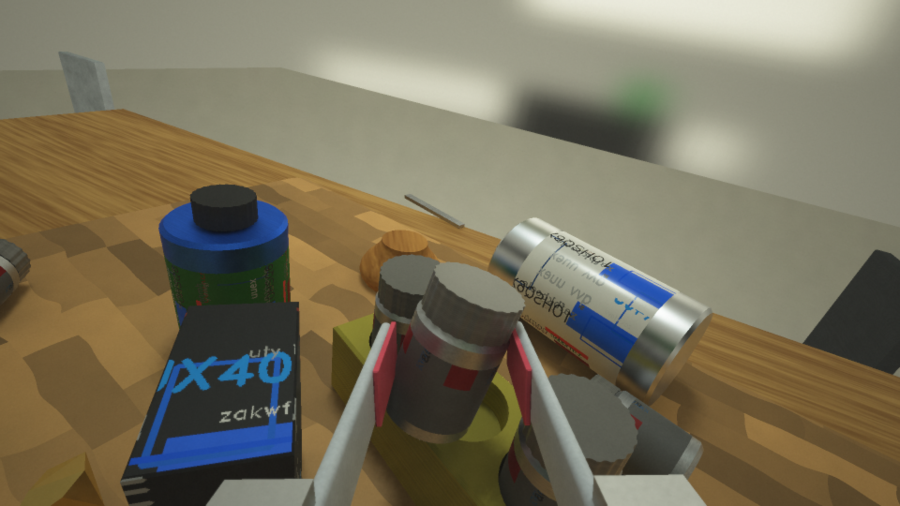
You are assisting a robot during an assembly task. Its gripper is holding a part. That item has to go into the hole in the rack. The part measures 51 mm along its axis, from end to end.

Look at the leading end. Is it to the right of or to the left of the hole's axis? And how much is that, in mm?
left, 14.2 mm

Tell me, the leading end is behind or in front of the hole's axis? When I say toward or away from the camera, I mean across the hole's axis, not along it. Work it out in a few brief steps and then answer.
Leading end at (425, 410), hole at (466, 403)
Gap along the axis ≈ 10.4 mm
Pushed straight in, it lands at (421, 429)
Its miss has a component of 37.2 px toward the viewer
Scale that way ≈ 2.17 px/mm
Offset = 37.2 / 2.17 = 17.1 mm
Answer: in front

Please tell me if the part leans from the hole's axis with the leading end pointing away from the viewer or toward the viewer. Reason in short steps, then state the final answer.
If it were straight, the part would be seen about 40° from end-on
It's seen about 51° from end-on
Its back end leans 51 - 40 = 11° away from the viewer, so its leading end points toward the viewer
Answer: toward

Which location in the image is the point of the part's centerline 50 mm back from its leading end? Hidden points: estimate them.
(478, 288)

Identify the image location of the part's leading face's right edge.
(462, 425)

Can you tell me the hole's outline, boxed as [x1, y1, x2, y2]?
[423, 371, 508, 441]

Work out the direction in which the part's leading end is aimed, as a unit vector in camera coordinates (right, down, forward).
[-0.35, 0.88, 0.31]

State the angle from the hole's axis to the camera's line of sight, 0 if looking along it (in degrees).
42°

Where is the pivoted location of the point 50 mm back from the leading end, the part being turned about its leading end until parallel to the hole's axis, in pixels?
(448, 295)
